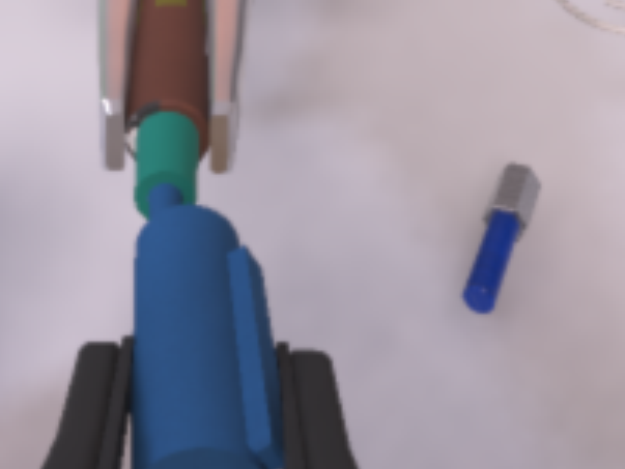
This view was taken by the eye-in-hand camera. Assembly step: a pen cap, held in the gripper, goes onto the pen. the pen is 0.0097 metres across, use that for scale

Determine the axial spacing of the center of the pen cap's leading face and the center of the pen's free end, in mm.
0.4 mm

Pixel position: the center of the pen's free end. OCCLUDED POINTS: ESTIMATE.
(163, 244)

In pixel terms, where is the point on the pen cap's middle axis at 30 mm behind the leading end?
(197, 441)

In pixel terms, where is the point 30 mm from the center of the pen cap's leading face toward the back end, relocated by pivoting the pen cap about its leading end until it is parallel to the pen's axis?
(187, 441)

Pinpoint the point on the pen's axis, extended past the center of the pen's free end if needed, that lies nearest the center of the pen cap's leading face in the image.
(163, 246)

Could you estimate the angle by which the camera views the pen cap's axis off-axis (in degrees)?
37°

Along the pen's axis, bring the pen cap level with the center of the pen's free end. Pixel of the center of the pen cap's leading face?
(187, 246)

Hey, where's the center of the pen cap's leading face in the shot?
(187, 248)

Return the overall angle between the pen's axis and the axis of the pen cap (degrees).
2°
